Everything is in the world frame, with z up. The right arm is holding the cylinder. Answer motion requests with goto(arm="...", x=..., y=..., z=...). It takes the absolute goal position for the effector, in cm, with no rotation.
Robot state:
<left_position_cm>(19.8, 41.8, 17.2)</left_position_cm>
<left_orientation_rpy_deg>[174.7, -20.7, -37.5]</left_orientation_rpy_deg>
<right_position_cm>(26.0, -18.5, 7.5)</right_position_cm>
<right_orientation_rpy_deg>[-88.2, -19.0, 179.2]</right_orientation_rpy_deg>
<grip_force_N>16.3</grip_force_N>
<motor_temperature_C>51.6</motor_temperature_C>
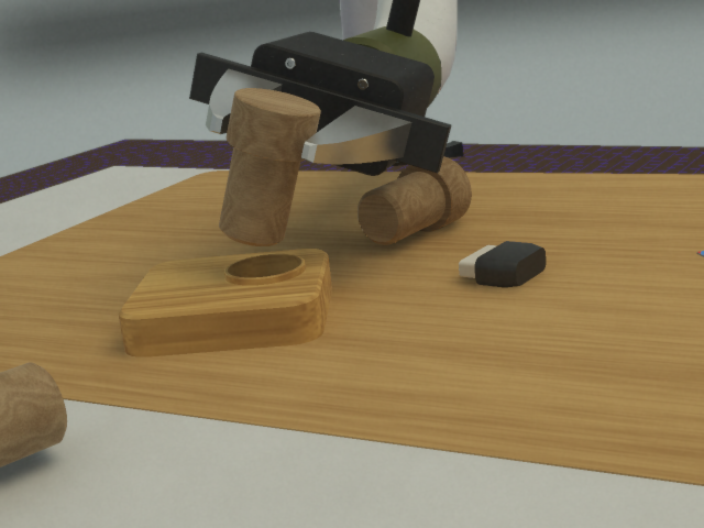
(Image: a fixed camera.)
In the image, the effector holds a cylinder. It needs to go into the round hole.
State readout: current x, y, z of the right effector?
(26.0, -18.5, 7.5)

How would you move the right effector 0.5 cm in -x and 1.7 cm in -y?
goto(arm="right", x=25.5, y=-20.2, z=7.5)
